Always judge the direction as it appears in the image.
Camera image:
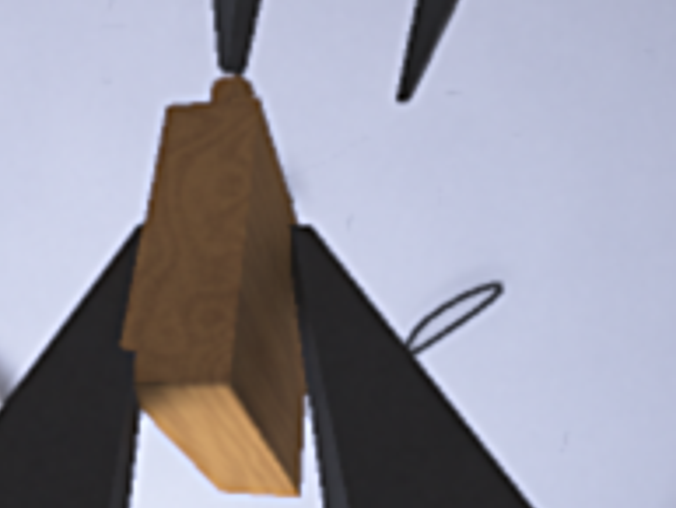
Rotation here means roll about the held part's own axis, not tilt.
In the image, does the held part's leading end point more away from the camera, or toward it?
away

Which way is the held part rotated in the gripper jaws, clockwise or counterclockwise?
counterclockwise

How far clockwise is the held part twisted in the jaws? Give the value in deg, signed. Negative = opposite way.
-14
